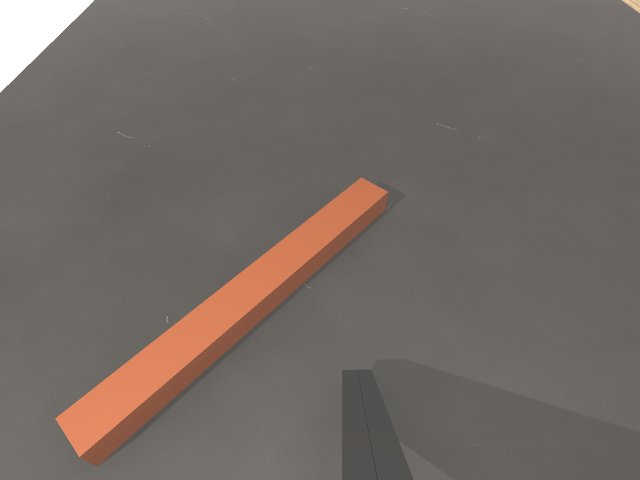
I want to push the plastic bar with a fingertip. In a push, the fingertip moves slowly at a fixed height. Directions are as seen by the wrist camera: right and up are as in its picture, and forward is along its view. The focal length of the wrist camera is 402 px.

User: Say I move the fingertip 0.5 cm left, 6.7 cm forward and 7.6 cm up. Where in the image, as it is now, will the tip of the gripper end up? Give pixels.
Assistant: (336, 194)

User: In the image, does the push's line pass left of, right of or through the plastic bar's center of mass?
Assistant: Right of it

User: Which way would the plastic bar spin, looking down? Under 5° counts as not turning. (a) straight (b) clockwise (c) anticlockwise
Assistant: c

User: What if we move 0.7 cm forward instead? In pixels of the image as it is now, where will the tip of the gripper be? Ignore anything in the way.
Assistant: (354, 380)

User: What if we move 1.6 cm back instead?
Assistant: (362, 406)
